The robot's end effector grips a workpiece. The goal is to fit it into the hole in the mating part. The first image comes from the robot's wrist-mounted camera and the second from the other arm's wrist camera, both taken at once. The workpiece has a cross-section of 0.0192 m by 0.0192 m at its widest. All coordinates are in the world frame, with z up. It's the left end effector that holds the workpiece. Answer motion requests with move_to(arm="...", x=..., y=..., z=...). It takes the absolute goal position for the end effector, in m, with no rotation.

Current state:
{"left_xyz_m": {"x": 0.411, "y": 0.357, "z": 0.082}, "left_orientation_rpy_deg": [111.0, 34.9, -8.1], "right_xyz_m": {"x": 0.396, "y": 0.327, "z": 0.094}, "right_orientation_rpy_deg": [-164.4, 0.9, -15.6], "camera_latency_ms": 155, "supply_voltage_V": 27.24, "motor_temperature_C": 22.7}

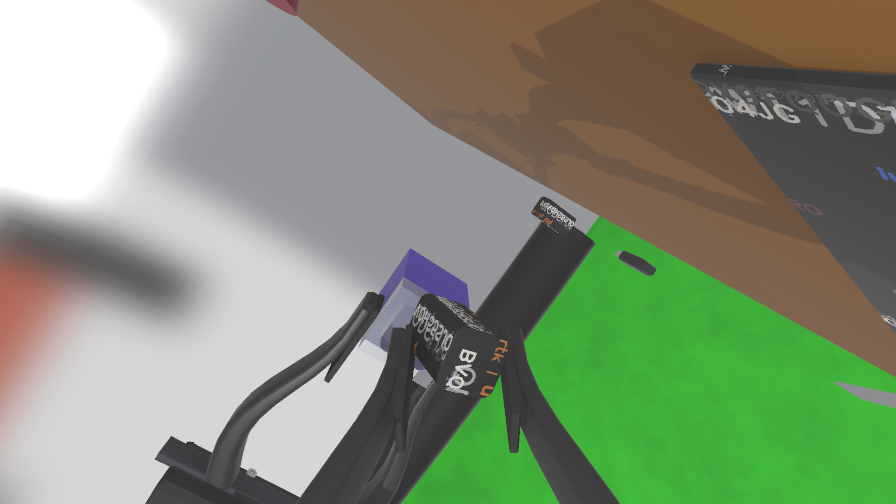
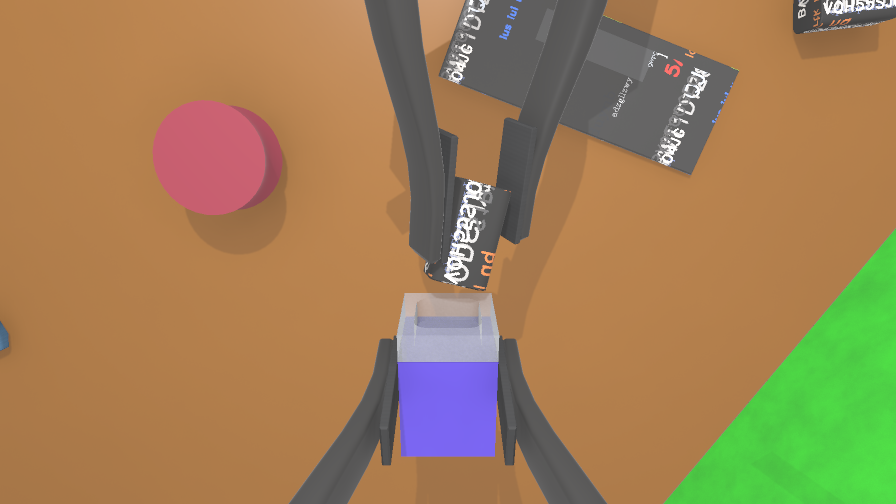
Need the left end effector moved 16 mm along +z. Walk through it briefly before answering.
Now at {"x": 0.411, "y": 0.357, "z": 0.082}
Move by {"x": 0.000, "y": 0.000, "z": 0.016}
x: 0.411 + 0.000 = 0.411
y: 0.357 + 0.000 = 0.357
z: 0.082 + 0.016 = 0.098
So: move_to(arm="left", x=0.411, y=0.357, z=0.098)
